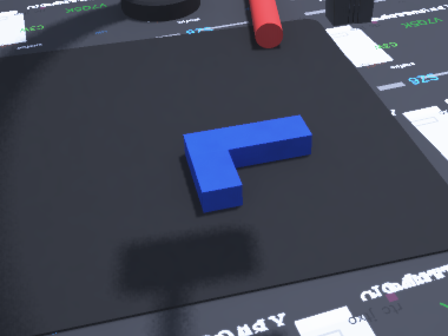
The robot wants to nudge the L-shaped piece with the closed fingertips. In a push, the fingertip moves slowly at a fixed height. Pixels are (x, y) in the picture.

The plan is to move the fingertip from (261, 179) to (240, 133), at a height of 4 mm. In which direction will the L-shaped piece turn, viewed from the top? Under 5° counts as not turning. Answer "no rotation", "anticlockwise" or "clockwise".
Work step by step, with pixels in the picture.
In the picture, it goes mostly up.
The center of mass is at (238, 154). Projected to the push's height, it's at (238, 160).
The push's line passes right of the center of mass.
Pushing up, right of the center of mass, turns it counterclockwise.
Answer: anticlockwise
